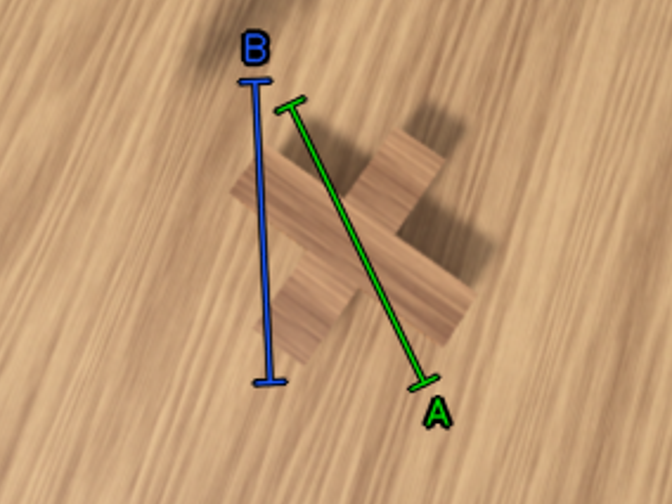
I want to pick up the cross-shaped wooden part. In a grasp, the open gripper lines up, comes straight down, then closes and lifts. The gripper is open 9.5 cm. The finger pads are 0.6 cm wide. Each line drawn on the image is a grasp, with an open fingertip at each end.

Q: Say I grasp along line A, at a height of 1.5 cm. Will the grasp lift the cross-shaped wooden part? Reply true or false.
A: true
